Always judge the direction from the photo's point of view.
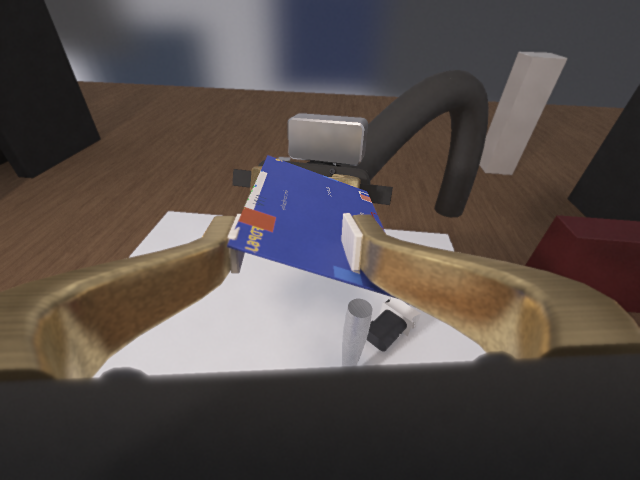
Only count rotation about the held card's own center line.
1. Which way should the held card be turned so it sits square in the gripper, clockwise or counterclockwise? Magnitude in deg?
19.0° counterclockwise
